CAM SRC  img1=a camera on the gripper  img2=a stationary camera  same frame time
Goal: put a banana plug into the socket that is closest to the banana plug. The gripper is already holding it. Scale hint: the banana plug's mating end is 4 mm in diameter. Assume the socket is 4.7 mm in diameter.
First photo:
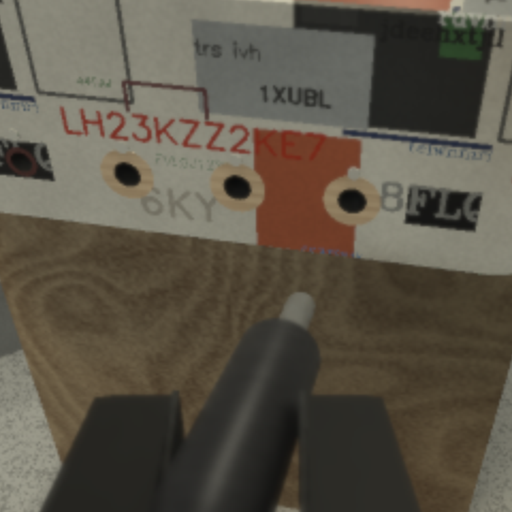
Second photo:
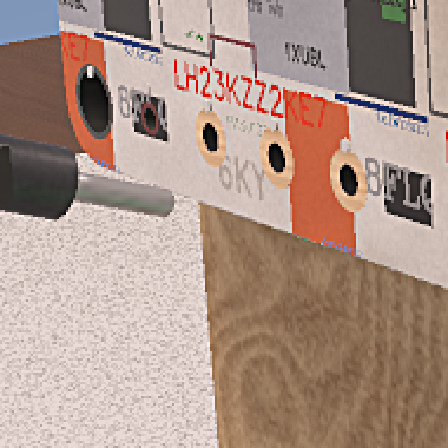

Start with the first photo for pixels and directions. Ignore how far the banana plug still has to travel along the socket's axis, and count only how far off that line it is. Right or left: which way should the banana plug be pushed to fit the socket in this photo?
It should be pushed to the right.
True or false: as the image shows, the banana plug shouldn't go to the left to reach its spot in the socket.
True
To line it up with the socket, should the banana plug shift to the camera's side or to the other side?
the other side
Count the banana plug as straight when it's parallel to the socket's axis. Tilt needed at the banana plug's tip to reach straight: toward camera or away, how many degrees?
Toward, 21°
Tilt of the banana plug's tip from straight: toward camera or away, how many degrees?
Away, 21°
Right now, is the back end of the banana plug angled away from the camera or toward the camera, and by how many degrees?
Toward the camera, 21 degrees
